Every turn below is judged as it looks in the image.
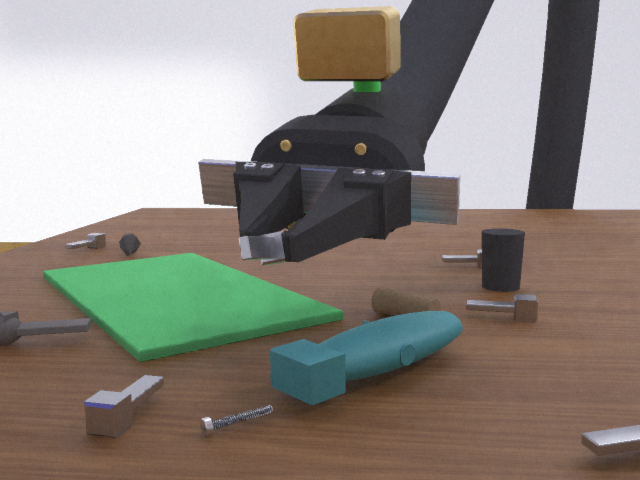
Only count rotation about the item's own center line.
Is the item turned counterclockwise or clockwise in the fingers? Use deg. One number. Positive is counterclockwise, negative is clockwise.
16
